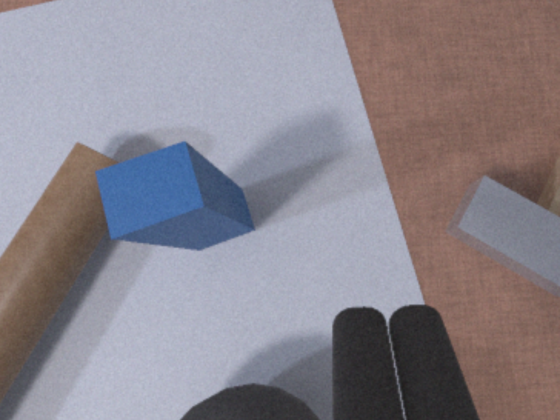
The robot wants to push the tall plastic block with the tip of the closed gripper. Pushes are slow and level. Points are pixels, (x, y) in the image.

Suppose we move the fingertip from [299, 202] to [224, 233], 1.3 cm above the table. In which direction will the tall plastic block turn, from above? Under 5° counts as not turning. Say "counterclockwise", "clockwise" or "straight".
clockwise
